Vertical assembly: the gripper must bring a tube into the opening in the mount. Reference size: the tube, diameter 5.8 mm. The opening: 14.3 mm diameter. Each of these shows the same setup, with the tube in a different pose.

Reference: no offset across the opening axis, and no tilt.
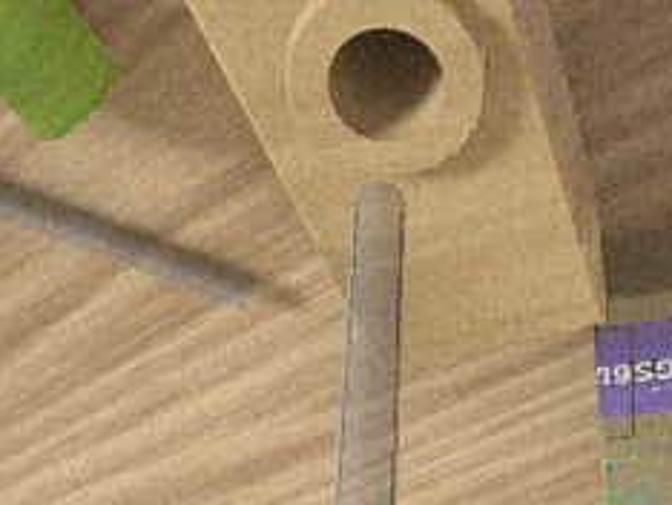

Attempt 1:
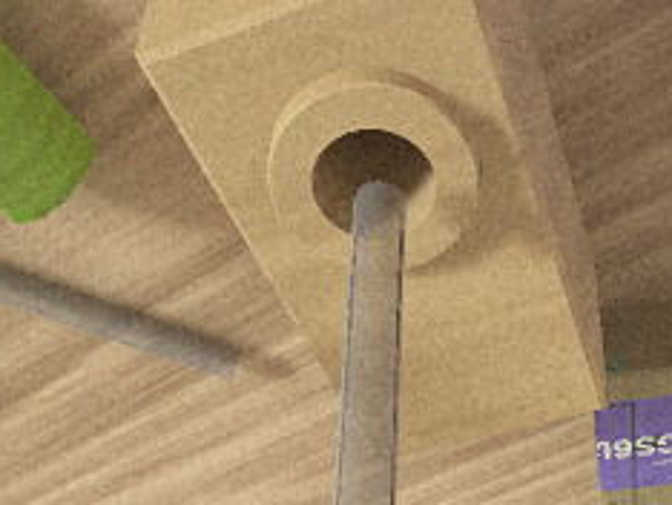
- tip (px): (380, 204)
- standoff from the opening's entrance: 5 mm

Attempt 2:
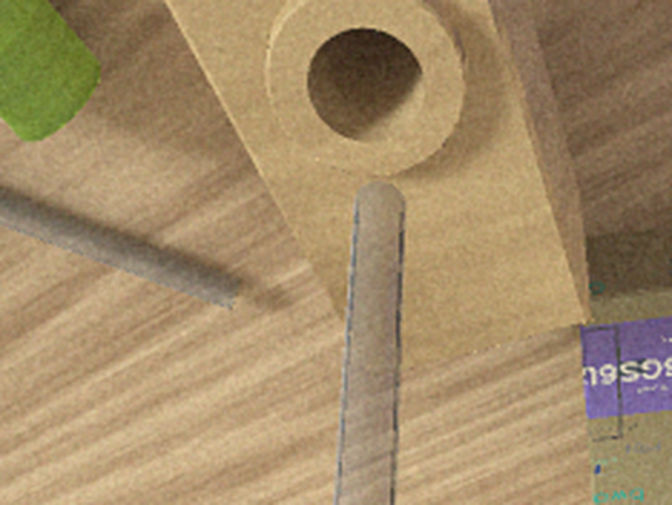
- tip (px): (380, 204)
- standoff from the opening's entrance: 22 mm

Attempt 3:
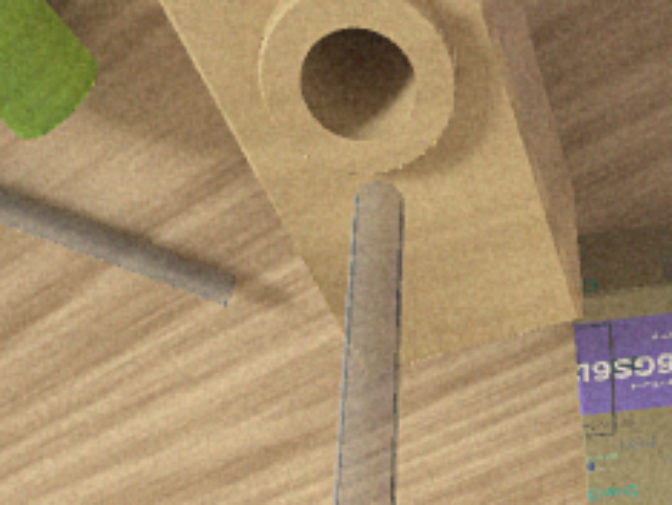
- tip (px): (379, 204)
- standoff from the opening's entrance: 23 mm

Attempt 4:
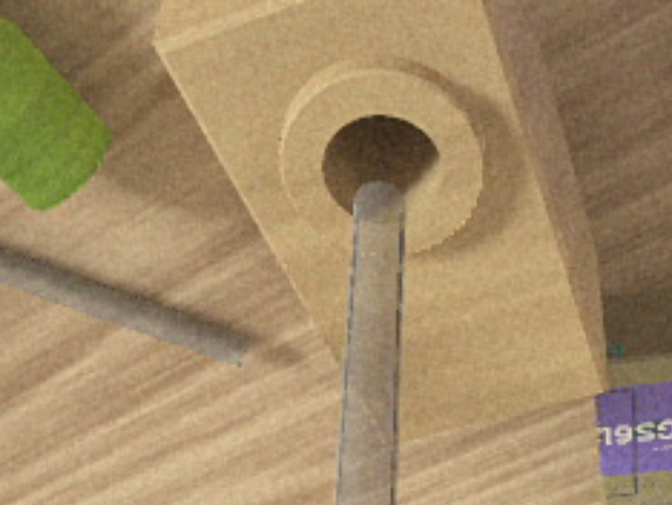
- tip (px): (380, 204)
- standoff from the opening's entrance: 10 mm

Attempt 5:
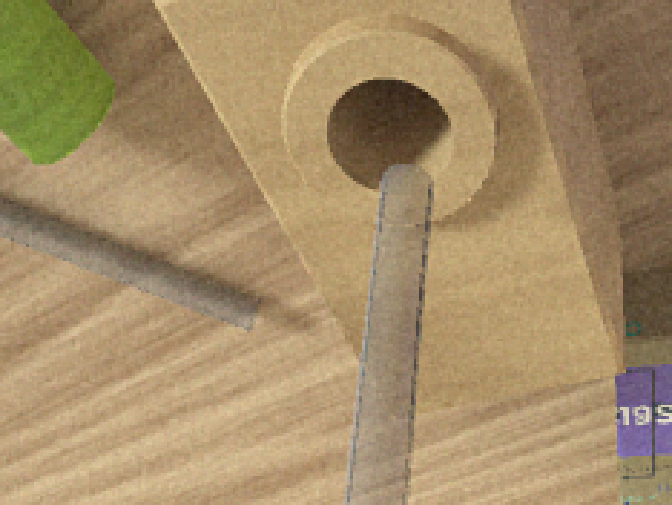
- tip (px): (407, 186)
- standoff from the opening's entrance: 8 mm

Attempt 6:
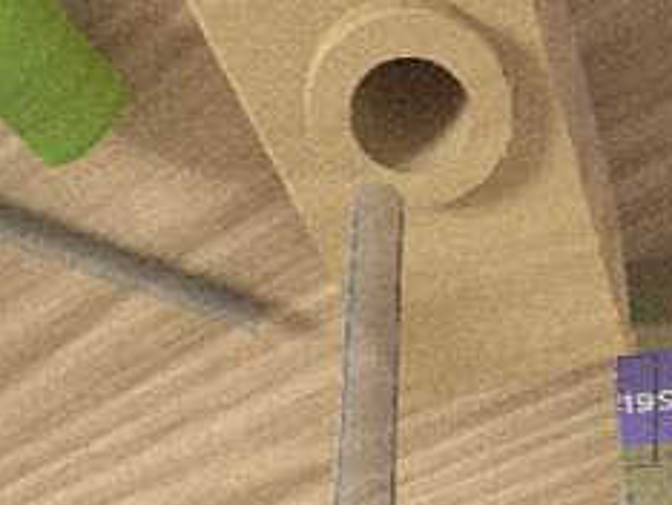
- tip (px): (379, 205)
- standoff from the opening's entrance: 13 mm

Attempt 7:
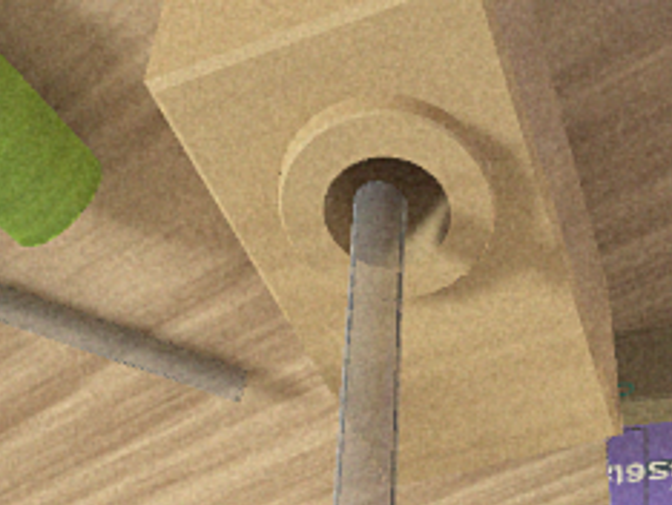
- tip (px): (380, 204)
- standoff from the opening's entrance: 0 mm
